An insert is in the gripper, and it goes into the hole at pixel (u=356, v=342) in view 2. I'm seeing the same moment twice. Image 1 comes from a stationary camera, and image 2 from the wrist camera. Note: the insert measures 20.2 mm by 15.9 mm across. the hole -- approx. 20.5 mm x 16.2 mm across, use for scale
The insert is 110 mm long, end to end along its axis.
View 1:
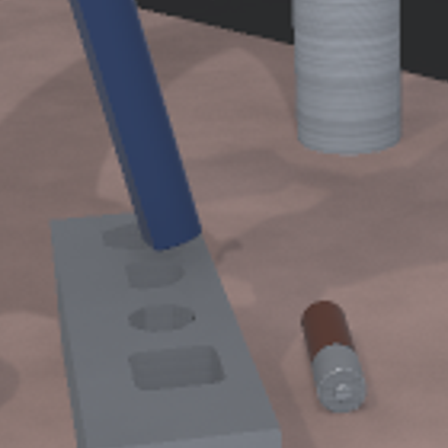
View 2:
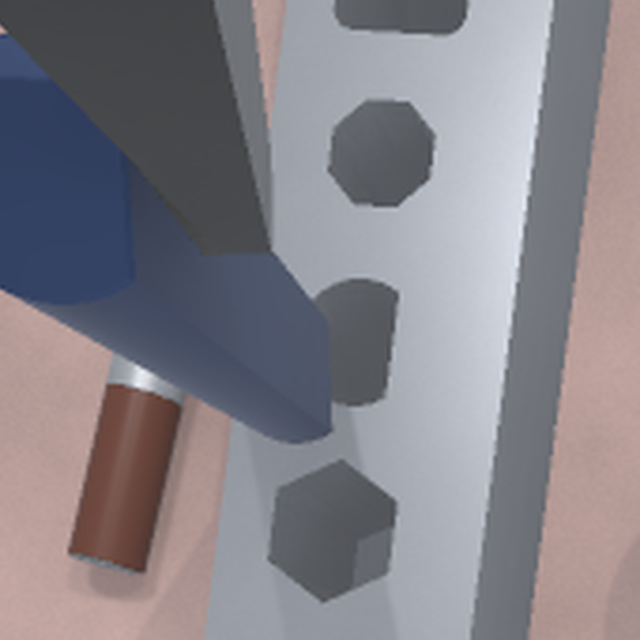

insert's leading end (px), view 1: [168, 240]
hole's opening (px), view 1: [148, 274]
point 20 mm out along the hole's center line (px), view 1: [143, 207]
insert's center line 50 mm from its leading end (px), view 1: [117, 70]
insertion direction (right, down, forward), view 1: [0.02, 0.91, 0.41]
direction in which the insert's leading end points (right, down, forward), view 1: [0.25, 0.92, 0.31]
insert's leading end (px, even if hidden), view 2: [293, 377]
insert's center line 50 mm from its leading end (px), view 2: [222, 315]
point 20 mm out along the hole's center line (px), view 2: [313, 294]
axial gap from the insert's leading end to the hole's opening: 6.3 mm
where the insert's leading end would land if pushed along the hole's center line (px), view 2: [307, 390]
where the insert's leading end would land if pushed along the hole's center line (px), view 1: [170, 261]

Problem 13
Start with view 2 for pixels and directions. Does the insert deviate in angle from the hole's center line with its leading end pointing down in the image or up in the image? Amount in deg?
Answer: up, 10 degrees

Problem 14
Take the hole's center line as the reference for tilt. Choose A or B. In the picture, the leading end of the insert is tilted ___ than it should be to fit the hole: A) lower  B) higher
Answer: B

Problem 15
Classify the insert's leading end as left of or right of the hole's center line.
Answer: left

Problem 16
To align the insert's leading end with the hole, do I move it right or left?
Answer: right

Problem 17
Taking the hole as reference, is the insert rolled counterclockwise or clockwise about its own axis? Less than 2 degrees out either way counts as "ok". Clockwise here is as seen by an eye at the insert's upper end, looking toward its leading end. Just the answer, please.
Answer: counterclockwise

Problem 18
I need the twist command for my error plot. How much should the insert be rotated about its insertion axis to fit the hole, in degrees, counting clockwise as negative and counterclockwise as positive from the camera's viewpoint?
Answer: -8°

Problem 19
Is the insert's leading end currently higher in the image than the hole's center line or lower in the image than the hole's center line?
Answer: lower

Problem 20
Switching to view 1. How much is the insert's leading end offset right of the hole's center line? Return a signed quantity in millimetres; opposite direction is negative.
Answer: 6.3

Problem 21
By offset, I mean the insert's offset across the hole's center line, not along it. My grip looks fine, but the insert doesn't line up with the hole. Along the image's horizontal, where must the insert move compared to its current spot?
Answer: To the left of it.

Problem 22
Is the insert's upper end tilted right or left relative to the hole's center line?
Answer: left

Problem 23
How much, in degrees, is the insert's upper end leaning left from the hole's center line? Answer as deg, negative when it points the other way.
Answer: 13
